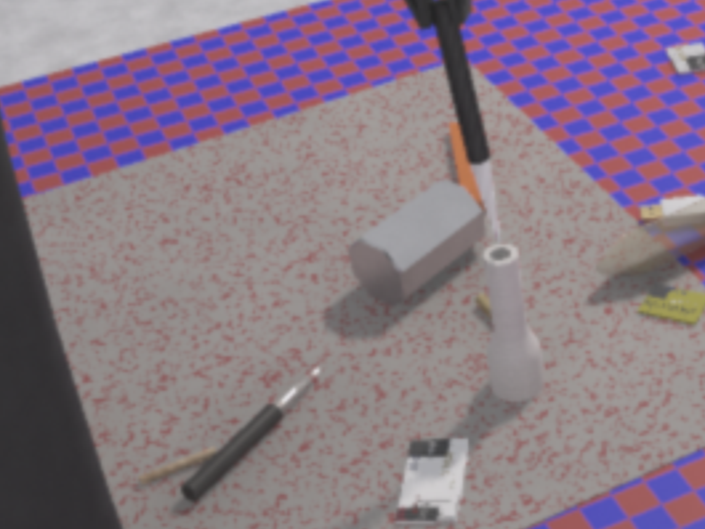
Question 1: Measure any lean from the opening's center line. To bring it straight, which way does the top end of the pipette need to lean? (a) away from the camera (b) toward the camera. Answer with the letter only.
b
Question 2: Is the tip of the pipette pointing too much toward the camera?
Yes
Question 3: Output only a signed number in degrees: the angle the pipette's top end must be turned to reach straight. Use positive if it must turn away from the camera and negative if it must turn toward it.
-10
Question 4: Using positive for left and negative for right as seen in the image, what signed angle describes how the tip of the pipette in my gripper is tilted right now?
-5°
